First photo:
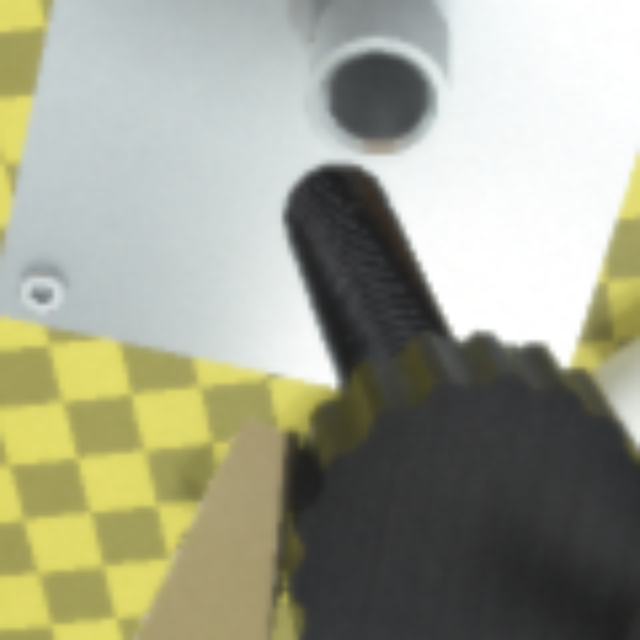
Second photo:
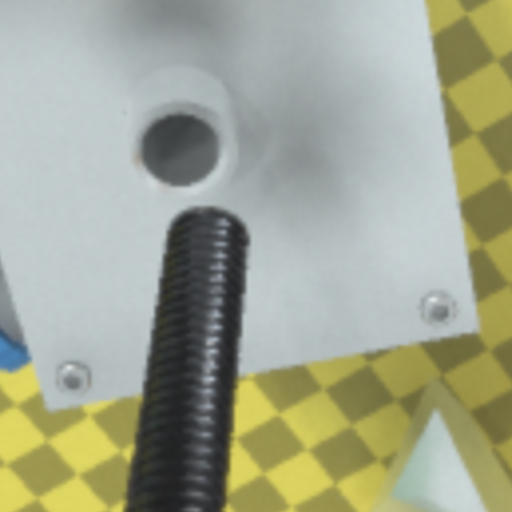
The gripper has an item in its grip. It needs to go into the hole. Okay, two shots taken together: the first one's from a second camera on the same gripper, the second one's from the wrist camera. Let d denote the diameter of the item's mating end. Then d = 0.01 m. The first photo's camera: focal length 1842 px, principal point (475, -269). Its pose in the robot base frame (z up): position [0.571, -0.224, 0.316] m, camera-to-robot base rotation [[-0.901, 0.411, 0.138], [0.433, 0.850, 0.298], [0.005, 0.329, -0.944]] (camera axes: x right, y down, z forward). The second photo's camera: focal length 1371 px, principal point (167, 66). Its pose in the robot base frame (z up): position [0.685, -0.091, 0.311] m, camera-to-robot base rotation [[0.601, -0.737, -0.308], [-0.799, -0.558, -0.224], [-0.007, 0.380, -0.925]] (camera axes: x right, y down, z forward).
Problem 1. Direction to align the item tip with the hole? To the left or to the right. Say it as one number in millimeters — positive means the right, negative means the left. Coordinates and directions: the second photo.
-3

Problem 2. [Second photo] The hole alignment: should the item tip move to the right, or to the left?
Left

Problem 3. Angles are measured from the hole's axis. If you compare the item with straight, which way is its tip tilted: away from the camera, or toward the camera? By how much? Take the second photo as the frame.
Toward the camera, 16 degrees

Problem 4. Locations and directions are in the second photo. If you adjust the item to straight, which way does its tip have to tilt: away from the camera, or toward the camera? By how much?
Away from the camera, 16 degrees
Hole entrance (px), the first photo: (377, 102)
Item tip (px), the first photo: (334, 210)
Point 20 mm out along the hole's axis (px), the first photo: (367, 214)
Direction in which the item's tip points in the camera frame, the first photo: [-0.23, -0.12, 0.97]
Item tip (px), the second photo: (208, 233)
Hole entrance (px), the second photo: (180, 153)
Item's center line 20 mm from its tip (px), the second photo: (191, 370)
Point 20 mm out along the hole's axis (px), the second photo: (180, 228)
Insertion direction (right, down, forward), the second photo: [0.01, -0.38, 0.92]
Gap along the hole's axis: 21 mm
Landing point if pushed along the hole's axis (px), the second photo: (205, 153)
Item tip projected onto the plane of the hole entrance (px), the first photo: (348, 91)
